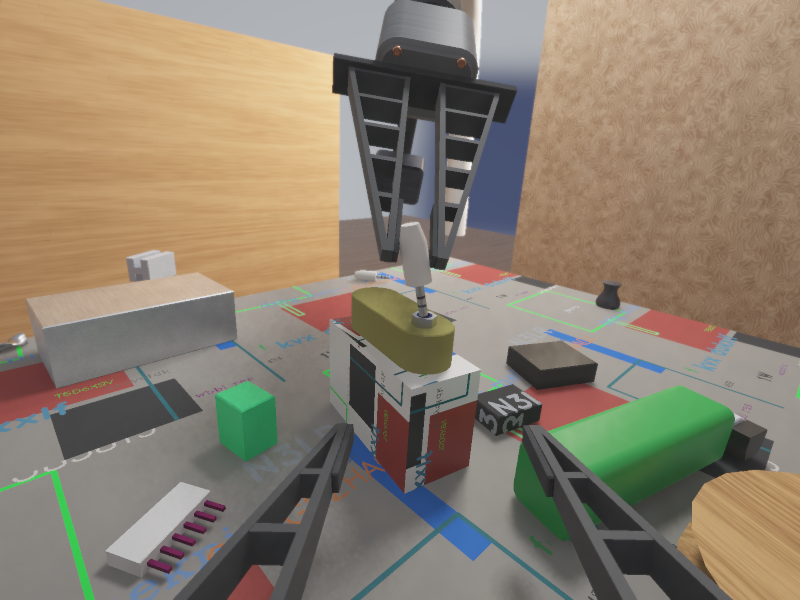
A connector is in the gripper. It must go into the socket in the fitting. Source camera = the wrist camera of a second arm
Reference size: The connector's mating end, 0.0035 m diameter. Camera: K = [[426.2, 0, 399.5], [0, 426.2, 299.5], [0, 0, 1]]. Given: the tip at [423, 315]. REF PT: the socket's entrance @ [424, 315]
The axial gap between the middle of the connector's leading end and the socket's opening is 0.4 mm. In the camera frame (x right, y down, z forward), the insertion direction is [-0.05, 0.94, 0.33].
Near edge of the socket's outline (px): [424, 316]
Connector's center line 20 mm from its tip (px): [416, 267]
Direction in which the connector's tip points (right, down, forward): [0.16, 0.93, 0.33]
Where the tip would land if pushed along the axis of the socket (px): [423, 316]
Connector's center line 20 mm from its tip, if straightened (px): [427, 266]

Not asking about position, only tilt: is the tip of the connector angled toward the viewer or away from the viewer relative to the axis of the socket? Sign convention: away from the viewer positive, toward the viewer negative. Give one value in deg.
1.7

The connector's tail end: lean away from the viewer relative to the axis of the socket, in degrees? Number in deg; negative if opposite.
-1.7

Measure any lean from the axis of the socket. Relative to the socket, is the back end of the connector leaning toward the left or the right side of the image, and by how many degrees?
Toward the left side, 11.9 degrees

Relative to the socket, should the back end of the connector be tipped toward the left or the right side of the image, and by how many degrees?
Toward the right side, 11.9 degrees
